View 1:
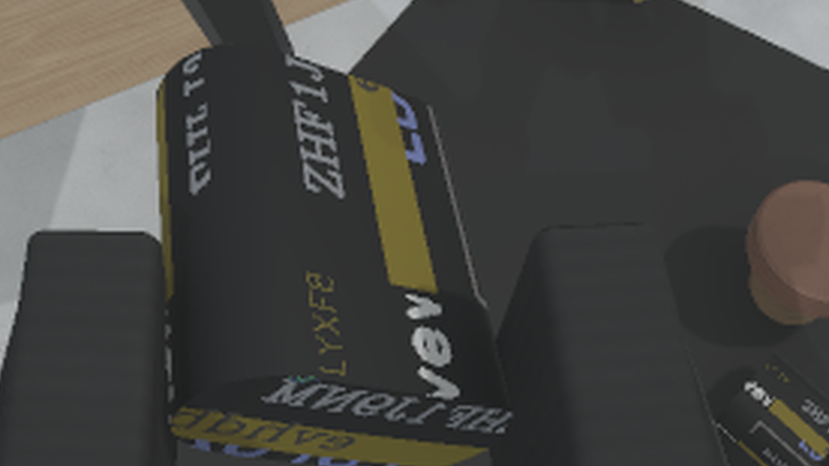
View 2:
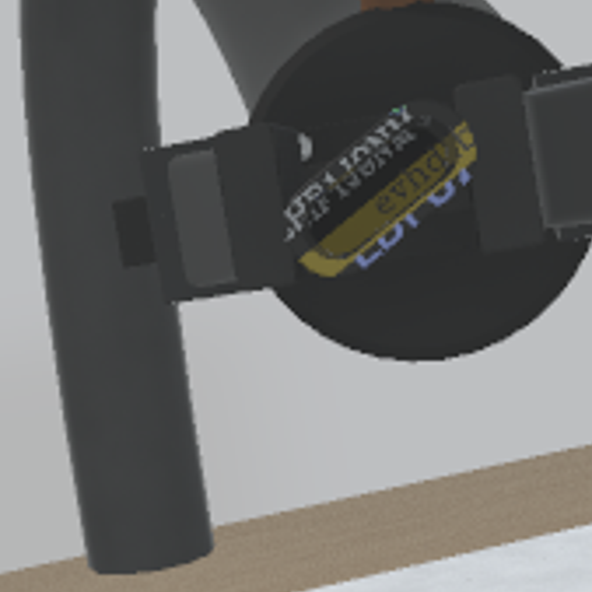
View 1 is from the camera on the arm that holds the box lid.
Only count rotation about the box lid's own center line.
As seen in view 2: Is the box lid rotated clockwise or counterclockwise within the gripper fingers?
counterclockwise
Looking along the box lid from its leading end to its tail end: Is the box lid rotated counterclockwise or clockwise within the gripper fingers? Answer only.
counterclockwise
